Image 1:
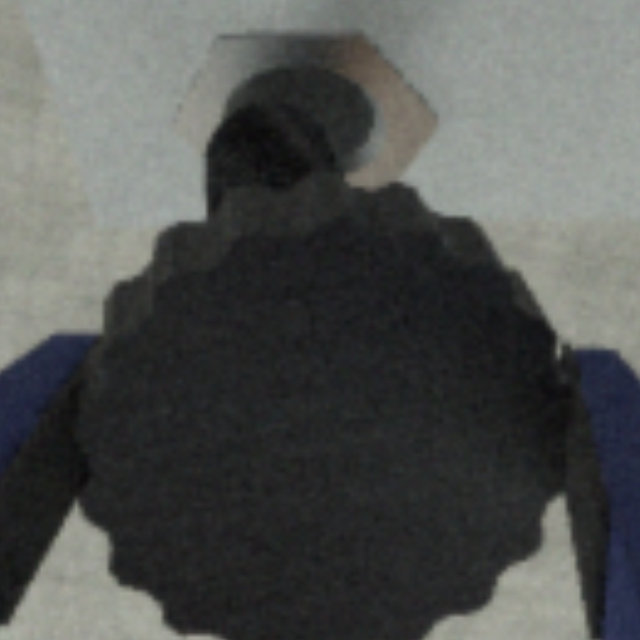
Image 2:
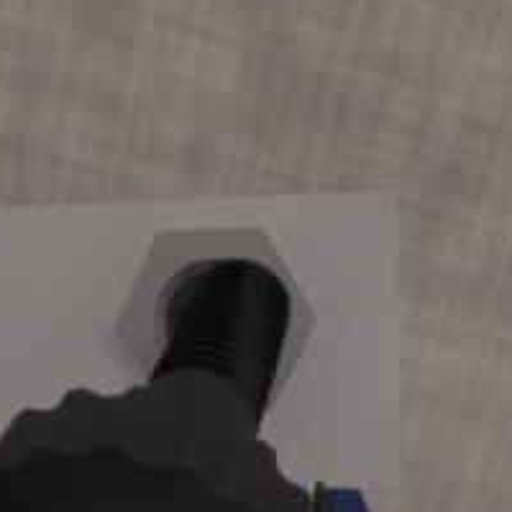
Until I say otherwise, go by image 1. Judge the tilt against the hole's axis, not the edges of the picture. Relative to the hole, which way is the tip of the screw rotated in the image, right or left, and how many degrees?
Left, 7 degrees

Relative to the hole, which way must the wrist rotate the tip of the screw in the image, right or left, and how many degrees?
Right, 7 degrees

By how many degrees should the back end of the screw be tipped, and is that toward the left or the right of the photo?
7°, toward the left.

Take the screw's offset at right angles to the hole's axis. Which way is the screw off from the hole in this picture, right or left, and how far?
Left, 4.9 mm

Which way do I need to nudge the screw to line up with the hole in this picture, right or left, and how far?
Right, 4.9 mm

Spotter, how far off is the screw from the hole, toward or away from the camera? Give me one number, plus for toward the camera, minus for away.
-4.0 mm

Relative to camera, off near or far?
Far

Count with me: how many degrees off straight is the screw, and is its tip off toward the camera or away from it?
30 degrees, away from the camera.

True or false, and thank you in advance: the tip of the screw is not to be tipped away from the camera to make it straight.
True

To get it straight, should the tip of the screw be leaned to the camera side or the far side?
Lean it 30° to the camera side.
